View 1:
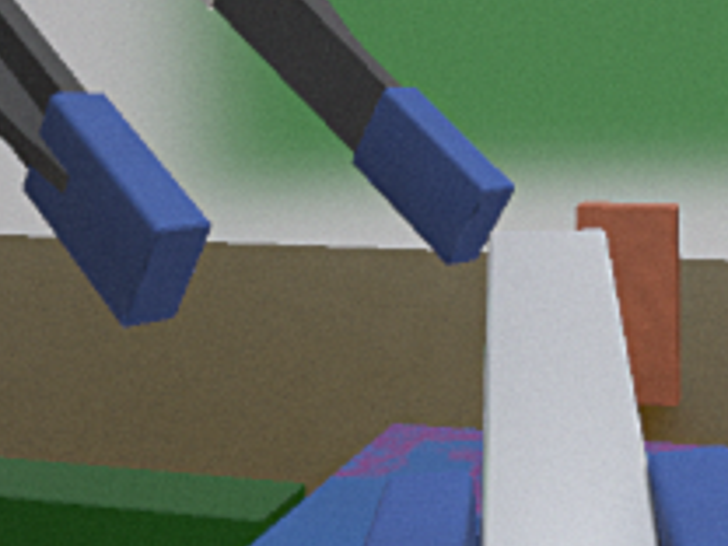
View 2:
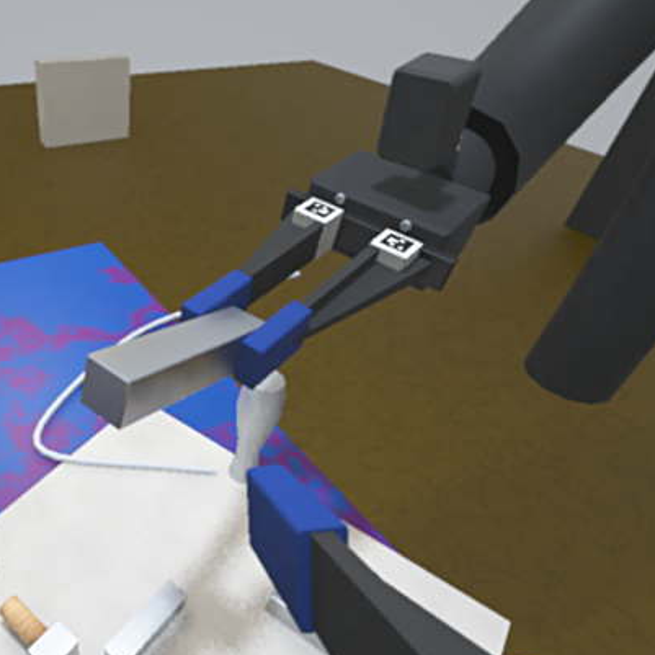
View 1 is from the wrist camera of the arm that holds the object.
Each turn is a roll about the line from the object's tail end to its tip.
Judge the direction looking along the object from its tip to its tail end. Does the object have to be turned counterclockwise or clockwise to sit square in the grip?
clockwise

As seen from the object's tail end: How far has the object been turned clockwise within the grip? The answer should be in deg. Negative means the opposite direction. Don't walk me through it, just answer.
+3.7
